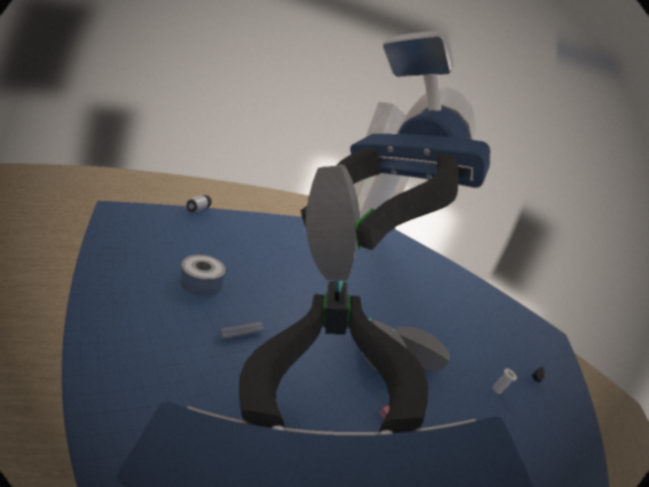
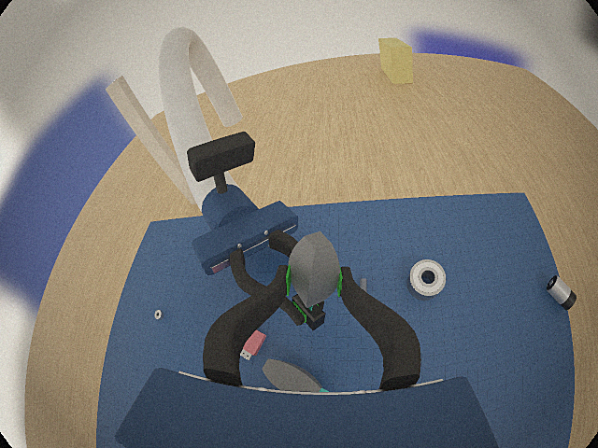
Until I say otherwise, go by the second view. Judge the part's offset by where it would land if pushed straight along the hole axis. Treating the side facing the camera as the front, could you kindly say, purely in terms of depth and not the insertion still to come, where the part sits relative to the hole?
In front of it
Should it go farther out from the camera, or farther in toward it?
Farther out from the camera, 5.0 mm.
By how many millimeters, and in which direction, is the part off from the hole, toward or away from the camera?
5.0 mm toward the camera
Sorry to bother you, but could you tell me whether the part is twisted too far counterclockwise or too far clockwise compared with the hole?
Clockwise
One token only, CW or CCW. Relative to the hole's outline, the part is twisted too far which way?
CW
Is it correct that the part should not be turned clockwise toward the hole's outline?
Yes
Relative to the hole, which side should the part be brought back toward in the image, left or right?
Left
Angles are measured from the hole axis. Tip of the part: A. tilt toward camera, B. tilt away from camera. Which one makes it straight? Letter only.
B
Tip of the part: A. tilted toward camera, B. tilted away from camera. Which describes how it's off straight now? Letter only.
A
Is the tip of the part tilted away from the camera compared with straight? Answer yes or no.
no
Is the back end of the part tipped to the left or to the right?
right
